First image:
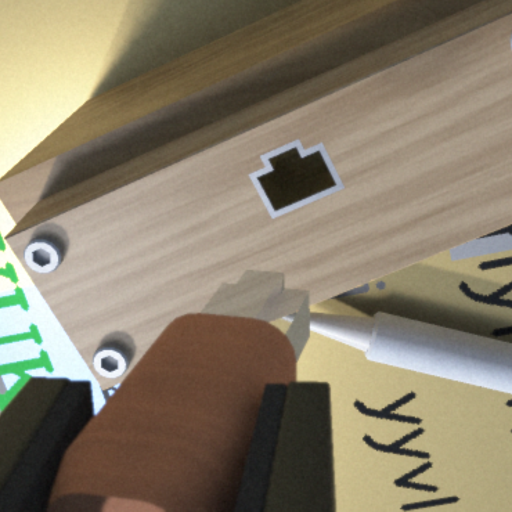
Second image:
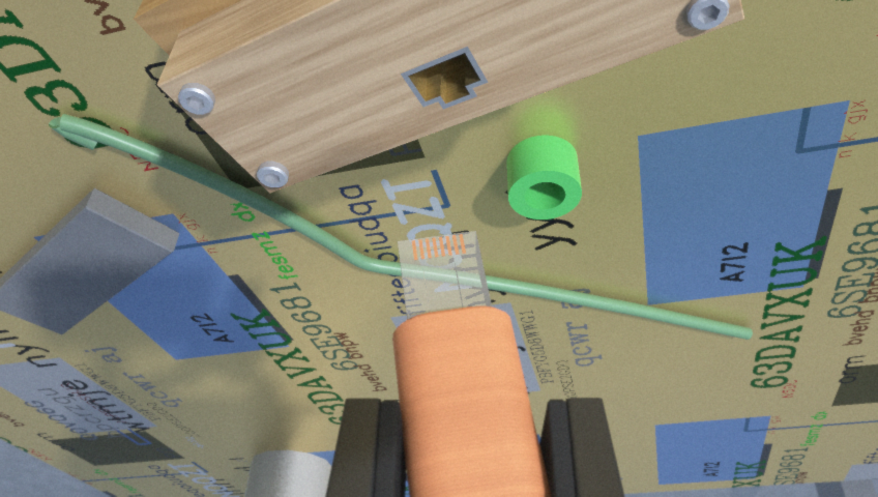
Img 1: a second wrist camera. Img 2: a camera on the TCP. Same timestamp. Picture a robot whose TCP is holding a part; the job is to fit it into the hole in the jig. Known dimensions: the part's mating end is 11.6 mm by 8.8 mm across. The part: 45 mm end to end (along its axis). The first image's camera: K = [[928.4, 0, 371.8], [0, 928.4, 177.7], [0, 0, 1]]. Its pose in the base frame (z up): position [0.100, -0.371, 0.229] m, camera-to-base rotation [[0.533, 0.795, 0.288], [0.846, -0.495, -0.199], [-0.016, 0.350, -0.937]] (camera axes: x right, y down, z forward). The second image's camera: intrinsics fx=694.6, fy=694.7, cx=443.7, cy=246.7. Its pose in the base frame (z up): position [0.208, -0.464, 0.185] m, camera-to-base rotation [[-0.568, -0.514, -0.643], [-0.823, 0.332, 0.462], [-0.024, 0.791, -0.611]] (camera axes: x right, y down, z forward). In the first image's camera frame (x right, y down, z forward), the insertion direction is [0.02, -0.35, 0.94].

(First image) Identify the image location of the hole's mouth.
[296, 181]

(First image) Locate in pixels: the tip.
[267, 308]

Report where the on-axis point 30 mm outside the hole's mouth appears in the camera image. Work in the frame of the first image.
[277, 255]

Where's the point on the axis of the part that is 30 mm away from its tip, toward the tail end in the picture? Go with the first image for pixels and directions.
[182, 444]

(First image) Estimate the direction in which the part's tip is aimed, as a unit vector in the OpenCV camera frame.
[0.18, -0.33, 0.93]

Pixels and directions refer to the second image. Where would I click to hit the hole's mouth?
[444, 77]

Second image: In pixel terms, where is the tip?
[437, 248]

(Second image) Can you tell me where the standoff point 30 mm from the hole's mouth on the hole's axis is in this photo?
[440, 195]

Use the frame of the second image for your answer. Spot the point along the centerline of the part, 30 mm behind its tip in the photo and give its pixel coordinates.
[469, 438]

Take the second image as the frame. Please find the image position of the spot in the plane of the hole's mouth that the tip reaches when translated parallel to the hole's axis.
[444, 69]

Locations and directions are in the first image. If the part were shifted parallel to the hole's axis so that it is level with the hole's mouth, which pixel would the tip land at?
[296, 191]

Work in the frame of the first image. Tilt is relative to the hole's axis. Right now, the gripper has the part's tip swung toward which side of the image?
Right

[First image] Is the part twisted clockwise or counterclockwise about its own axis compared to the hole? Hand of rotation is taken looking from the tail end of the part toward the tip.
Clockwise

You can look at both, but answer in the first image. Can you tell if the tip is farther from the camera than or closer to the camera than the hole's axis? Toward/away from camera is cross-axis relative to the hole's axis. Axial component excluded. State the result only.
Farther

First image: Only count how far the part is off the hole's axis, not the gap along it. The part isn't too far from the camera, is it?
Yes, it is.
